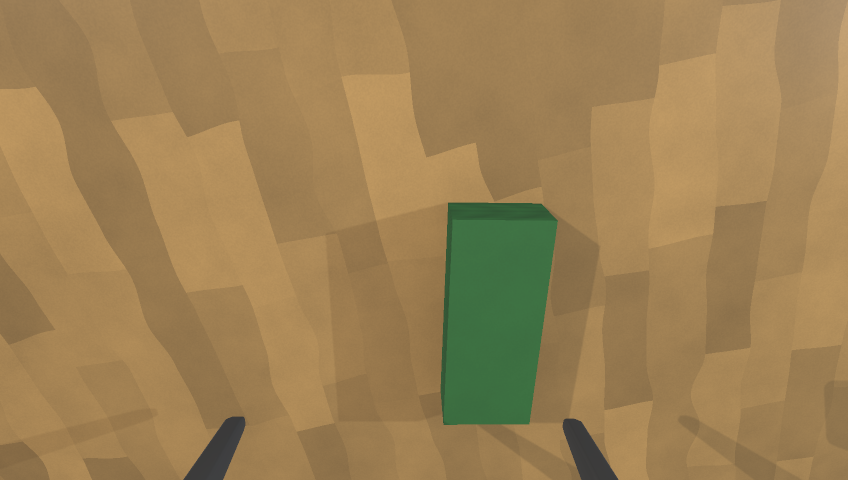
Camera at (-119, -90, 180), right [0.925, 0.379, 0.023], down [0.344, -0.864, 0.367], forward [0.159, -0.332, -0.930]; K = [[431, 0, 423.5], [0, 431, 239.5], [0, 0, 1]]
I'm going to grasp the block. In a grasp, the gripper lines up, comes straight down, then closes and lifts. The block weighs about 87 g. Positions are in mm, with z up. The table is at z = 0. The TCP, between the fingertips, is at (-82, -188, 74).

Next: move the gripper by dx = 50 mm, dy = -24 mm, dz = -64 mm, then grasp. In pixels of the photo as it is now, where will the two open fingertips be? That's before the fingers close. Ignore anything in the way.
(381, 385) and (584, 387)

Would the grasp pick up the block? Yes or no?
Yes

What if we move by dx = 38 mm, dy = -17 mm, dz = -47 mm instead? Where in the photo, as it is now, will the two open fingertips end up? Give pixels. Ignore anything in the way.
(359, 391) and (584, 393)

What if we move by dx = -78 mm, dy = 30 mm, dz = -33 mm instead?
(70, 217) and (375, 223)

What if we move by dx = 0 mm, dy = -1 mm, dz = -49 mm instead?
(286, 335) and (524, 338)

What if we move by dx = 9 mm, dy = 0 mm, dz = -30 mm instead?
(297, 368) and (558, 370)

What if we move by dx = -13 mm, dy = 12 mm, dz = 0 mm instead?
(212, 379) and (546, 382)

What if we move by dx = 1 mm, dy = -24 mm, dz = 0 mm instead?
(230, 473) and (530, 474)

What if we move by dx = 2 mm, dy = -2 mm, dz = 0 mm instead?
(249, 428) and (564, 429)
